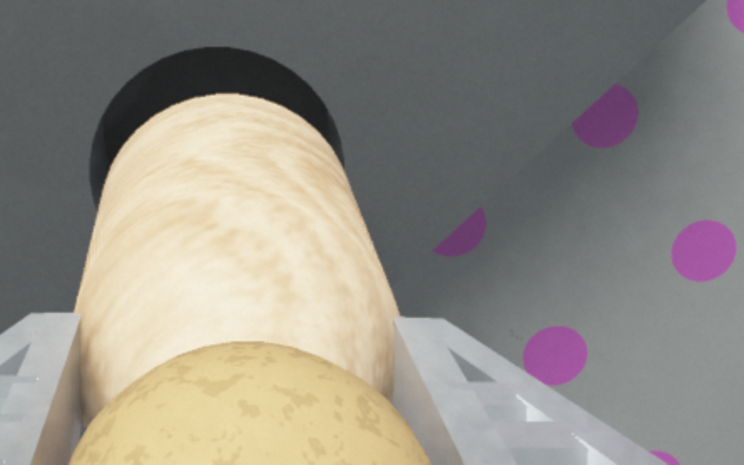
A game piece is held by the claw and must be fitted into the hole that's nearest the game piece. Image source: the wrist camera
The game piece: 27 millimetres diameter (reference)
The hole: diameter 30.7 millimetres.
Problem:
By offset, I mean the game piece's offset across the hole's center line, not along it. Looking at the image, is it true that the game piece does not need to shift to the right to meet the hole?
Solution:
Yes
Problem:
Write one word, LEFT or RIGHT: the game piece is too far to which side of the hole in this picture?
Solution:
RIGHT
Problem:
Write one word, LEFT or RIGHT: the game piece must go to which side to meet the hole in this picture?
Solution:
LEFT
